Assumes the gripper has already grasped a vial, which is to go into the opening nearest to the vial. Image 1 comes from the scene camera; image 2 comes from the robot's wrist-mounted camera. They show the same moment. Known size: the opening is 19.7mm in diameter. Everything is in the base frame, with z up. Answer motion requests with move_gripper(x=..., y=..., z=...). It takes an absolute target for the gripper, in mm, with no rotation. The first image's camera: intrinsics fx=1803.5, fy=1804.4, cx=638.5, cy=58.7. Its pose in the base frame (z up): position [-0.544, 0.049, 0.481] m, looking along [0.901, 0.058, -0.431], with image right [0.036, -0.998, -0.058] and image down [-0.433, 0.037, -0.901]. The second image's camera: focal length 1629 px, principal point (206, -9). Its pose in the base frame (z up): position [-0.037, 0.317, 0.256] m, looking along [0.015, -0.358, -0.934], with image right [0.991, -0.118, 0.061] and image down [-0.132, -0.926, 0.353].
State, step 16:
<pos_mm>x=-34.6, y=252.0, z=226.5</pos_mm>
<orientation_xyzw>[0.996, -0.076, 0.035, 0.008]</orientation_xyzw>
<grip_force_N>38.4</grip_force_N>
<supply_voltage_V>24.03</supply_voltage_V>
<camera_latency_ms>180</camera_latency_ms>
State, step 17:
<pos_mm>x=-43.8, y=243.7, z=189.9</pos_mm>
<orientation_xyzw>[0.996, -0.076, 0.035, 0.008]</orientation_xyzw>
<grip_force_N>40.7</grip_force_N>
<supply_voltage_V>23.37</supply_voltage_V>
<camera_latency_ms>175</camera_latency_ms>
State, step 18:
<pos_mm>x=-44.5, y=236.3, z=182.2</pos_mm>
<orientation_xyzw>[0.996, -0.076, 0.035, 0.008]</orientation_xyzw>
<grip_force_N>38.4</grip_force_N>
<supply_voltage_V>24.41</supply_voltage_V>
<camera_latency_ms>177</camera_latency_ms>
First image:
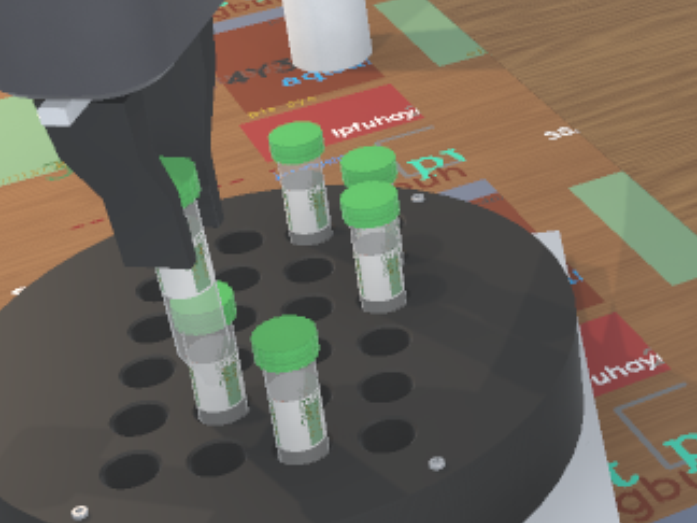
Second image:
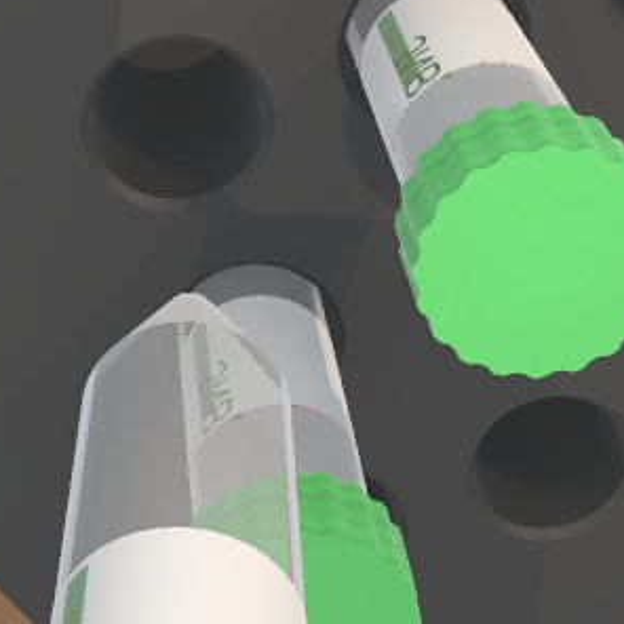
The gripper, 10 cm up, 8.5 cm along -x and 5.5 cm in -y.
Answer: move_gripper(x=-129.5, y=181.3, z=282.2)
